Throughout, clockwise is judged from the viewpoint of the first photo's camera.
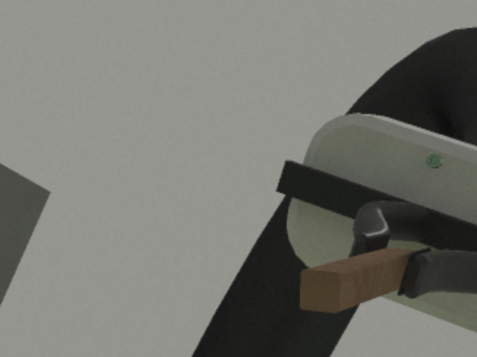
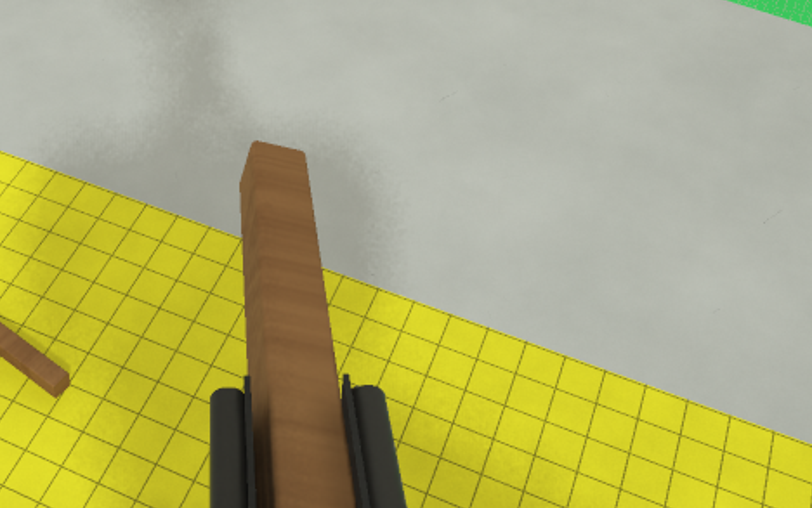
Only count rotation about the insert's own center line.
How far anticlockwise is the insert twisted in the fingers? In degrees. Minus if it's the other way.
15
